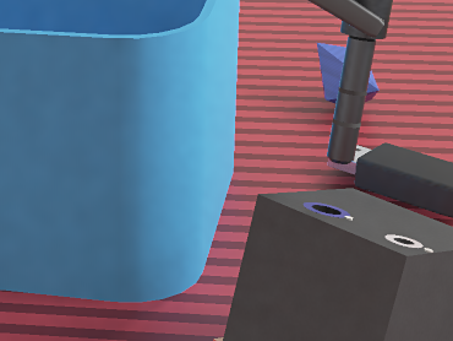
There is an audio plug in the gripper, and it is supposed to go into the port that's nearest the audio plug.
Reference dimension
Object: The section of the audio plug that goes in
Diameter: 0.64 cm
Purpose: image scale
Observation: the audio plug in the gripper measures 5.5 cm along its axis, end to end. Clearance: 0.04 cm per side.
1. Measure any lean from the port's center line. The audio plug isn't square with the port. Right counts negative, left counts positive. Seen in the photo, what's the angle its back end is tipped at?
4°
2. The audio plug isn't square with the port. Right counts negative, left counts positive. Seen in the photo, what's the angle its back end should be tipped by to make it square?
-4°
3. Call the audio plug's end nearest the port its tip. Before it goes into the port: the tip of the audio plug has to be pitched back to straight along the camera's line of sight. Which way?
Toward the lens
